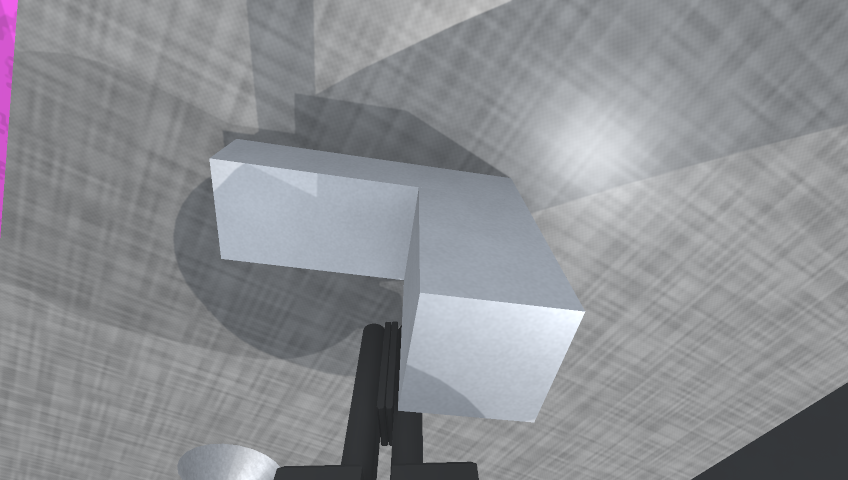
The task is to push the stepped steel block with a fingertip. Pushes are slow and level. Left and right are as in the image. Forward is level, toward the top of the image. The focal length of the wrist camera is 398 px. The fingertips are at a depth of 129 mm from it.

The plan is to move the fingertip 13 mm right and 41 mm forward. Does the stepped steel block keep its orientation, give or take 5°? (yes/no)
no
